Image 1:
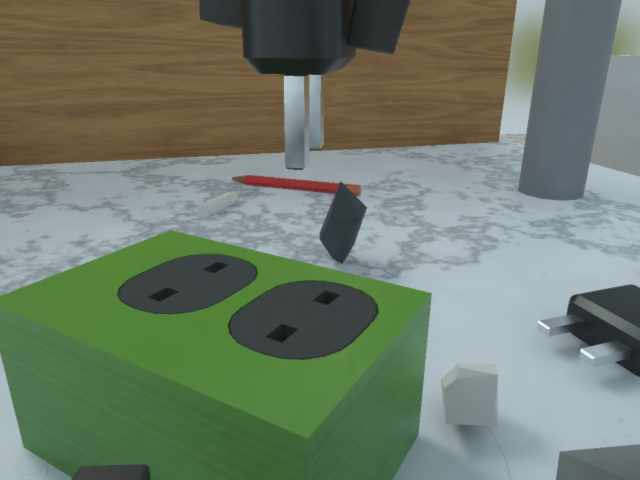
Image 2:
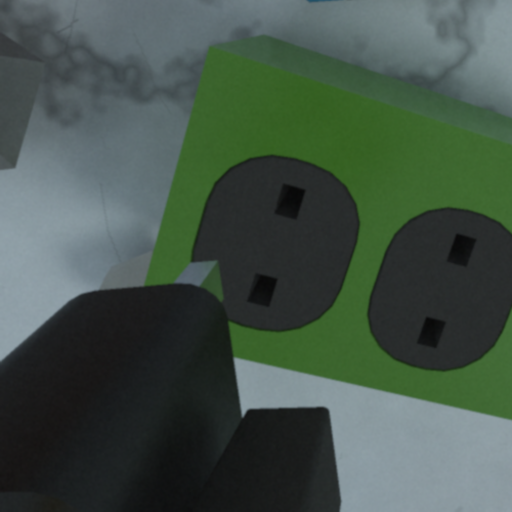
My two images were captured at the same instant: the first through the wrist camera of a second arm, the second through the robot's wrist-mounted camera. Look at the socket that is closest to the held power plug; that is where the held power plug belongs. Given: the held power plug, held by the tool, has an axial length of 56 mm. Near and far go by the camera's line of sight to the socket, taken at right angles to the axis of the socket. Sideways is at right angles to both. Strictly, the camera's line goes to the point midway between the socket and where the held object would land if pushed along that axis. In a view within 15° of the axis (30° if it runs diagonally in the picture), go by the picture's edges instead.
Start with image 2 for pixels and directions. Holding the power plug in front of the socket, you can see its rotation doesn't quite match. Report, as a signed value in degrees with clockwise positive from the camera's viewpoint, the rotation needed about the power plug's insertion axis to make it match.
+22 degrees

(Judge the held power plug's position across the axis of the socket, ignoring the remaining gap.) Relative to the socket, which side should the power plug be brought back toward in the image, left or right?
Right

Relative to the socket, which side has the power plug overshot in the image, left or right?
Left
